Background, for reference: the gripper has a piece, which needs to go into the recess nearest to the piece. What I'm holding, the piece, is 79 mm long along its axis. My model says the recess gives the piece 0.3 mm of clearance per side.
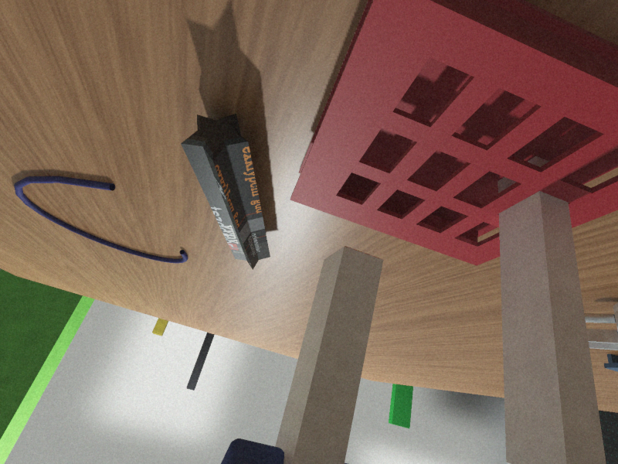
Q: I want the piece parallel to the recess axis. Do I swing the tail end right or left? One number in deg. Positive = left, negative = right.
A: -2
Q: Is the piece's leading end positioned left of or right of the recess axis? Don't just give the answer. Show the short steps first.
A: Leading end at (351, 258), recess at (386, 152)
Gap along the axis ≈ 32.3 mm
Pushed straight in, it lands at (372, 154)
Its miss has a component of 13.3 px left
Scale that way ≈ 3.65 px/mm
Offset = 13.3 / 3.65 = 3.6 mm
Final answer: left
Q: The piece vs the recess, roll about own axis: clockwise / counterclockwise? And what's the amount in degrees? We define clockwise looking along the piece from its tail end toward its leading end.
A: clockwise, 2°
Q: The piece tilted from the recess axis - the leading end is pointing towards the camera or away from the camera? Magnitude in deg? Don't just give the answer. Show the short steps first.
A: If it were straight, the piece would be seen about 67° from end-on
It's seen about 73° from end-on
Its tail end leans 73 - 67 = 6° away from the camera, so its leading end points towards the camera
Final answer: towards, 6°
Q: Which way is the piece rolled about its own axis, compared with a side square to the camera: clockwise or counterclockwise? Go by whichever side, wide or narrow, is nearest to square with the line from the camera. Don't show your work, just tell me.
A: clockwise
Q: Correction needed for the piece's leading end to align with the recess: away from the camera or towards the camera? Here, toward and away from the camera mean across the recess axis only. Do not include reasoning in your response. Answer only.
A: towards
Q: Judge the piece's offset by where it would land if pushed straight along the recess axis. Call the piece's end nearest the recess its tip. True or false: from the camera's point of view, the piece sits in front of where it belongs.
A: False
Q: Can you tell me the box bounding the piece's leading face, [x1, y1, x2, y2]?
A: [324, 245, 383, 269]
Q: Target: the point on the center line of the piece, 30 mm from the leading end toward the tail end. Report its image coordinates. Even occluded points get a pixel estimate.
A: (320, 395)
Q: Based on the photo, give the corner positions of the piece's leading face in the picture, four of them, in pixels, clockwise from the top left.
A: (324, 258), (344, 245), (383, 259), (357, 269)
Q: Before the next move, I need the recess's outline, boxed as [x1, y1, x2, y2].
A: [358, 127, 417, 173]
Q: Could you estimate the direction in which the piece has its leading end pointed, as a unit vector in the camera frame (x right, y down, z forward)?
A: [0.26, -0.90, 0.34]
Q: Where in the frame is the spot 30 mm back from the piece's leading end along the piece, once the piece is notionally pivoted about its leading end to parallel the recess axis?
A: (324, 397)
